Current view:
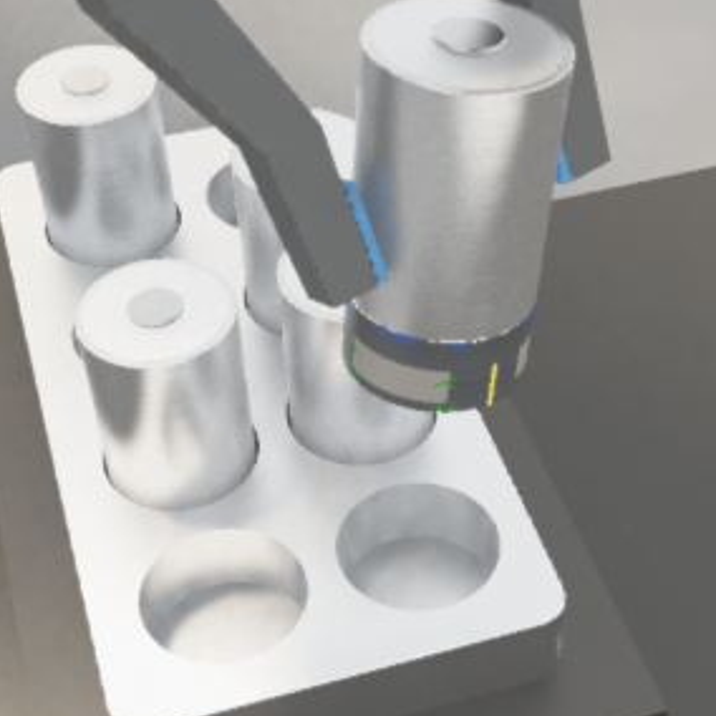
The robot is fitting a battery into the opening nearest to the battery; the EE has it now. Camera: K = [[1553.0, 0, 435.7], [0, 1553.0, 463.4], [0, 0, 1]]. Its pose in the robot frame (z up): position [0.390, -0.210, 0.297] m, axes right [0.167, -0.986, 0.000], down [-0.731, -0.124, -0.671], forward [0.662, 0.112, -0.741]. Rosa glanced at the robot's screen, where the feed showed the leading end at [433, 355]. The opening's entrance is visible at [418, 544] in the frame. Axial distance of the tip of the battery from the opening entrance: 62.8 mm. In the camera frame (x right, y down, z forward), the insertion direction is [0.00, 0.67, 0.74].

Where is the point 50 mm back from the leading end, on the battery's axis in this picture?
[461, 105]
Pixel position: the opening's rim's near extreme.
[418, 611]
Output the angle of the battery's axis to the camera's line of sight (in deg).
52 degrees
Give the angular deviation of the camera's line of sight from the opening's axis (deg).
39 degrees
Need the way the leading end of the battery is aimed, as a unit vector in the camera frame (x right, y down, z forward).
[-0.09, 0.74, 0.66]
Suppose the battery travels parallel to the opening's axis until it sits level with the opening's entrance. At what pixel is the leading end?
[433, 572]
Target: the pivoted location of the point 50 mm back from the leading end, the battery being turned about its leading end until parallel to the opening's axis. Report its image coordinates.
[433, 122]
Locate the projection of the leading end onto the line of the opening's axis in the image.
[415, 326]
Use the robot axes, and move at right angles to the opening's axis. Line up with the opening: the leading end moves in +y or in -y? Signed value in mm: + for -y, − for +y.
-4.5
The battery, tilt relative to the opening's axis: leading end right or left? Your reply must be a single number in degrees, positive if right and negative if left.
-5
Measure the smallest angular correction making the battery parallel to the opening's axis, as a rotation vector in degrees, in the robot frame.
[-4, -7, 0]
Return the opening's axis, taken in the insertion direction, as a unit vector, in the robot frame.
[0.00, 0.00, -1.00]
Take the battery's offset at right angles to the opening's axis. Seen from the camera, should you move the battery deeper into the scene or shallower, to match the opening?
Deeper
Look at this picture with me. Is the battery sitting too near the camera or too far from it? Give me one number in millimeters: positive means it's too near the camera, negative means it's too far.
+7.6 mm
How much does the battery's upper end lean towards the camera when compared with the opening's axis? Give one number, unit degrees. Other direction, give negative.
-6
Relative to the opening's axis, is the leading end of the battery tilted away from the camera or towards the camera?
Towards
